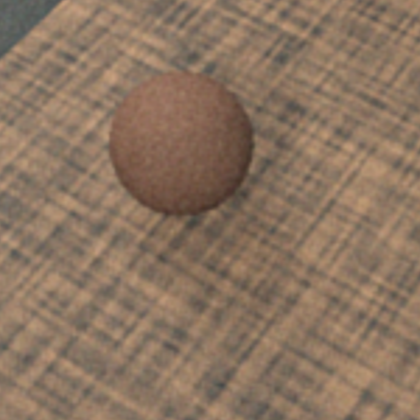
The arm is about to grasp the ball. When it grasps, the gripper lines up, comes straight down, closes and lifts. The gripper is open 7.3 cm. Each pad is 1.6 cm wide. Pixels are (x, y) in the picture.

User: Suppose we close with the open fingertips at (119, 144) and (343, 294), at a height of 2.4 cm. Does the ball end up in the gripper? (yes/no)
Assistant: no
